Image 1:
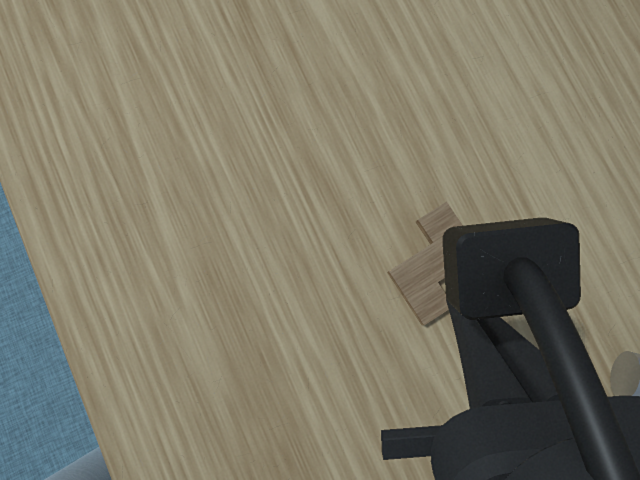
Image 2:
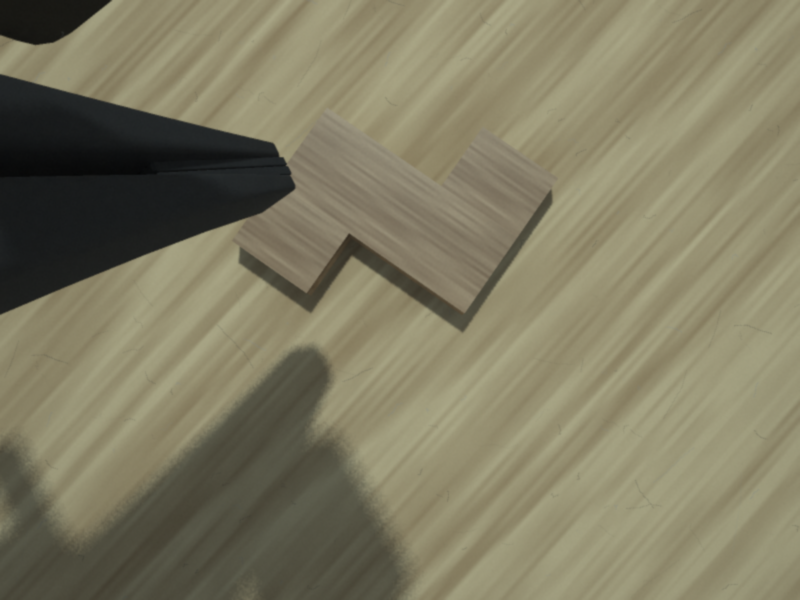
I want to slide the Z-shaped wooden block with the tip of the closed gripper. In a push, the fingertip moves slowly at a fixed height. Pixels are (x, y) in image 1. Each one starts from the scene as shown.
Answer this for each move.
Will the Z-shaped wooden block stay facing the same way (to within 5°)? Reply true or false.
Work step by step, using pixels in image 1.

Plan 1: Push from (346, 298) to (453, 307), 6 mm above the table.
Center of mass: (434, 263)
Looking along the push, its line passes 34 mm right of the center of mass.
Pushing on the right turns it counterclockwise.
Answer: false

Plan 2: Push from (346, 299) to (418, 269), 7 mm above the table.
Center of mass: (434, 263)
The line of the push goes through the center of mass.
That leaves almost no lever to turn it.
Answer: true

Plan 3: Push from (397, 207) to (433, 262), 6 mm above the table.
Center of mass: (434, 263)
The line of the push goes through the center of mass.
That leaves almost no lever to turn it.
Answer: true

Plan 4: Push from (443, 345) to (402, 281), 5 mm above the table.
Center of mass: (434, 263)
Looking along the push, its line passes 30 mm left of the center of mass.
Pushing on the left turns it clockwise.
Answer: false

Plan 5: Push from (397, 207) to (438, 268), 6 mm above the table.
Center of mass: (434, 263)
The line of the push goes through the center of mass.
That leaves almost no lever to turn it.
Answer: true

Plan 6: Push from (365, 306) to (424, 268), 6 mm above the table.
Center of mass: (434, 263)
The line of the push goes through the center of mass.
That leaves almost no lever to turn it.
Answer: true

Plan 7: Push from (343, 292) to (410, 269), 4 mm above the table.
Center of mass: (434, 263)
Looking along the push, its line passes 1 mm left of the center of mass.
That leaves almost no lever to turn it.
Answer: true
